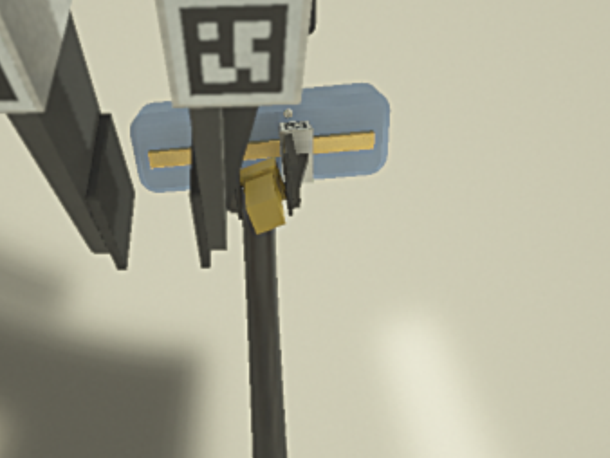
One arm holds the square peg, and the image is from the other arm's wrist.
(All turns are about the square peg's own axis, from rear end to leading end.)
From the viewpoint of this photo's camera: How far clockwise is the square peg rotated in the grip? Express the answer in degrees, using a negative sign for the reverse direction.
-16
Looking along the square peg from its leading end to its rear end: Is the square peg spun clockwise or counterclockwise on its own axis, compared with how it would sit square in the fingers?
Counterclockwise
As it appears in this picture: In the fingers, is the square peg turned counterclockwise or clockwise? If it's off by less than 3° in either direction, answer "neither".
Counterclockwise
